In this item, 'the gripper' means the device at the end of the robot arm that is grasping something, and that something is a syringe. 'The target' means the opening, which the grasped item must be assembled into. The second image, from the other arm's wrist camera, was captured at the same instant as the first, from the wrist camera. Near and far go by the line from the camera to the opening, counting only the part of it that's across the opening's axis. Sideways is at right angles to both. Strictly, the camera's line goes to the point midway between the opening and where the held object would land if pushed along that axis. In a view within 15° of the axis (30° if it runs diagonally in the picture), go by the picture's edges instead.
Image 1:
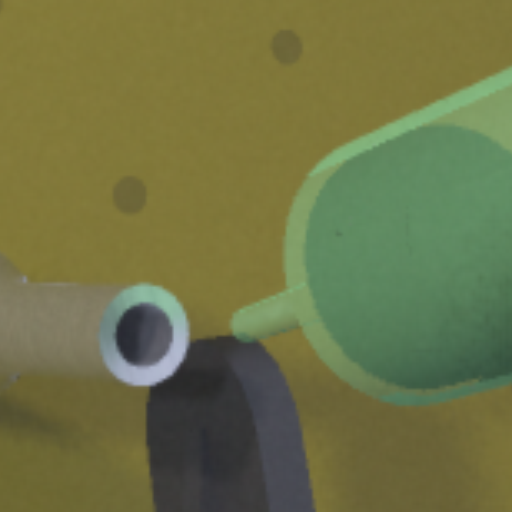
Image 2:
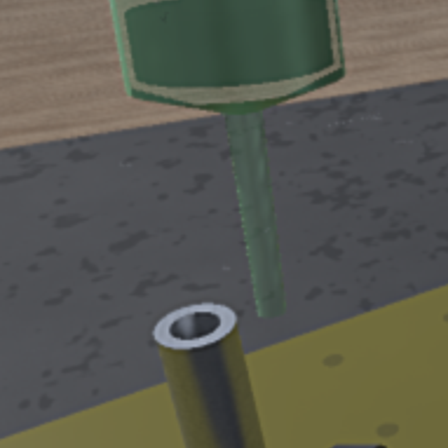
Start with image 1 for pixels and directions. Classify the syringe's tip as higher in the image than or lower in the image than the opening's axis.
higher

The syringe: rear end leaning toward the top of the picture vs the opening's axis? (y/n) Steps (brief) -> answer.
Tip at (246, 325)
30 mm back along its center line: (445, 253)
If it were straight, that would be at (463, 335)
The difference has a component of 80.4 px toward the top of the picture
At about 14.05 px/mm, that's 80.4 / 14.05 = 5.7 mm
Its rear end leans asin(5.7 / 30) = 11° that way, so its tip points toward the bottom of the picture
So: yes

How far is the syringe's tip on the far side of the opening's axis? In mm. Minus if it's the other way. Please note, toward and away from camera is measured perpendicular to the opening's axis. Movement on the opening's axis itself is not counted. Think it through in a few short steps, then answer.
Image 1: tip at (246, 325), opening at (144, 335)
Image 2: tip at (272, 312), opening at (195, 325)
Let g be the gap along the axis, d the offset away from image 1's camera, and s the offset downward in image 1
s ≈ -1.2 mm
In image 1 it looks 8.3 mm out along the axis: 0.47 g + 0.88 d + 0.01 s = 8.3
In image 2 it looks -0.5 mm out along the axis: 0.85 g - 0.31 d - 0.43 s = -0.5
Solving: g = 1.9 mm, d = 8.4 mm
So: +8.4

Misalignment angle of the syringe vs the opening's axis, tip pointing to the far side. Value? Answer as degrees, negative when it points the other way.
+3

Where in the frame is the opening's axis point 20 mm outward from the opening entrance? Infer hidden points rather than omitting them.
(274, 342)

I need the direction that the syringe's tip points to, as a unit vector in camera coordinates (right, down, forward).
[-0.57, 0.26, 0.78]

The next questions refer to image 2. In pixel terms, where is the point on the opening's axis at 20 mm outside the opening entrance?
(151, 155)

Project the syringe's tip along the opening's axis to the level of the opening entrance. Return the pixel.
(275, 326)

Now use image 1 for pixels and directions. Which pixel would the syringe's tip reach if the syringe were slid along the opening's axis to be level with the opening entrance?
(235, 325)

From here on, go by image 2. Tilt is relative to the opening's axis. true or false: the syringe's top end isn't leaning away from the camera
false

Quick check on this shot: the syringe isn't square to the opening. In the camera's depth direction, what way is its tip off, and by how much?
Toward the camera, 11°
